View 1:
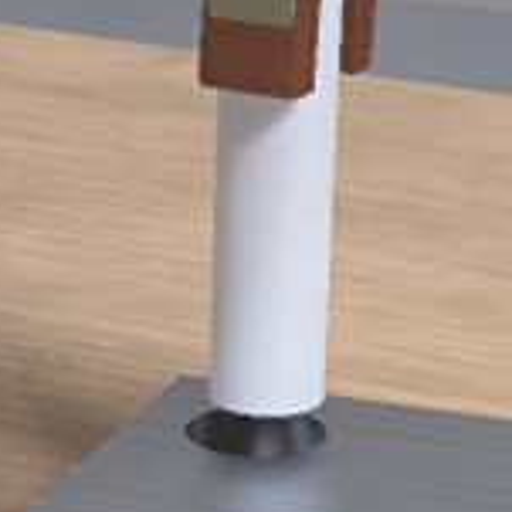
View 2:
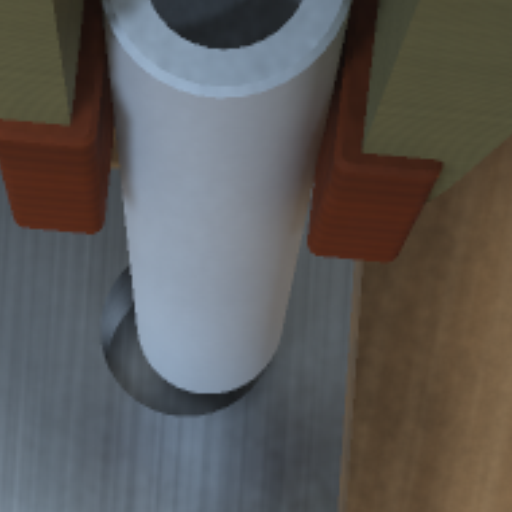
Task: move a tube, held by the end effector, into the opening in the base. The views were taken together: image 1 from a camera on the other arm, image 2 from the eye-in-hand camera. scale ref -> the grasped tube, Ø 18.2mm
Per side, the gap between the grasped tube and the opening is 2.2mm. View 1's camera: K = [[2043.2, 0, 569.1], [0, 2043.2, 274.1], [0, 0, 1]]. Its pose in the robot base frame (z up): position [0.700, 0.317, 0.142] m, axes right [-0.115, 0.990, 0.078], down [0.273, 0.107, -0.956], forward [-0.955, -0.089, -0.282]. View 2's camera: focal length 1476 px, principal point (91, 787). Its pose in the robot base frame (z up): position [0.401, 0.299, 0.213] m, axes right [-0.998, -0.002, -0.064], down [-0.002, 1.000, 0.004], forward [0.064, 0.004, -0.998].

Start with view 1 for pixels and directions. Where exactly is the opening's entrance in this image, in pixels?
(256, 431)
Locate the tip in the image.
(266, 395)
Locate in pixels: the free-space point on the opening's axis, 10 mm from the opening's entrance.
(258, 372)
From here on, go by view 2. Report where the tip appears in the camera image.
(209, 321)
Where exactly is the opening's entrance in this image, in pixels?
(187, 328)
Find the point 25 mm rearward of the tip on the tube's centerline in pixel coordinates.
(213, 249)
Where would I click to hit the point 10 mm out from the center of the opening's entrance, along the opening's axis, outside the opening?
(188, 303)
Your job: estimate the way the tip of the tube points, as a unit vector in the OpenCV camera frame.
[0.06, 0.00, 1.00]
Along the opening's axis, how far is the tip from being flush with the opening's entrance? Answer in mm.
5 mm
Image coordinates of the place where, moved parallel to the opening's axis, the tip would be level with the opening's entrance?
(209, 333)
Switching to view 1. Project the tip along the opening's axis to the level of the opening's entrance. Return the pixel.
(265, 425)
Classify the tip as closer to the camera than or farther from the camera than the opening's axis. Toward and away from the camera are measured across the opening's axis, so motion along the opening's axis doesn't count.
farther
